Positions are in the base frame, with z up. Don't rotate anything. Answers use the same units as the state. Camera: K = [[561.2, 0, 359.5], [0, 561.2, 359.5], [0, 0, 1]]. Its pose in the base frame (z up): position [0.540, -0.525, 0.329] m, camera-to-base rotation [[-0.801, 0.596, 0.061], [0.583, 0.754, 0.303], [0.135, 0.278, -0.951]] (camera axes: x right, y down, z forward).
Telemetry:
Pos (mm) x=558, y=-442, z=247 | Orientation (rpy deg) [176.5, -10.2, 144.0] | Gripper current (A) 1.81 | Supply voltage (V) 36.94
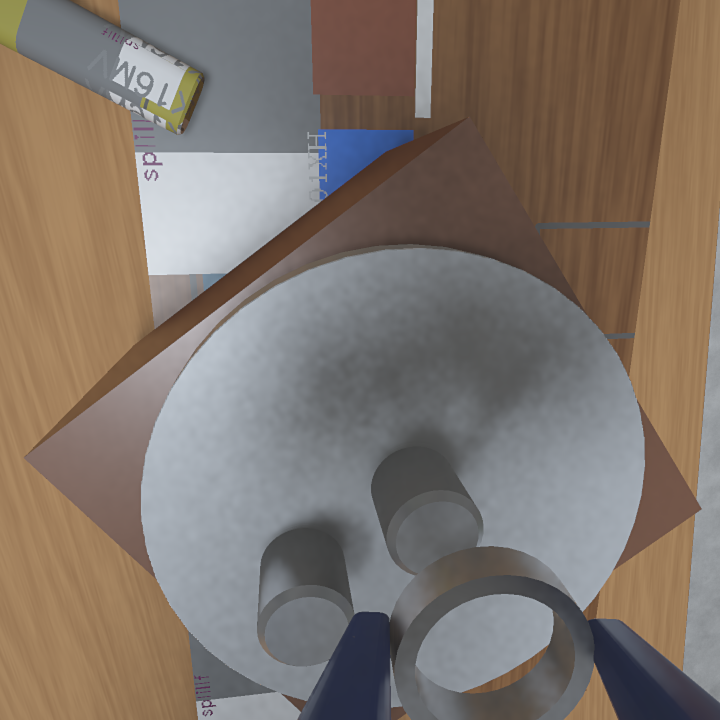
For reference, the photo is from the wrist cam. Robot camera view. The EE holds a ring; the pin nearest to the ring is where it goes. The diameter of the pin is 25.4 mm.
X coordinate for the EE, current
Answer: 558 mm
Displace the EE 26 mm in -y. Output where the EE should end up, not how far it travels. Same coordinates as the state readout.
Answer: x=558, y=-468, z=247
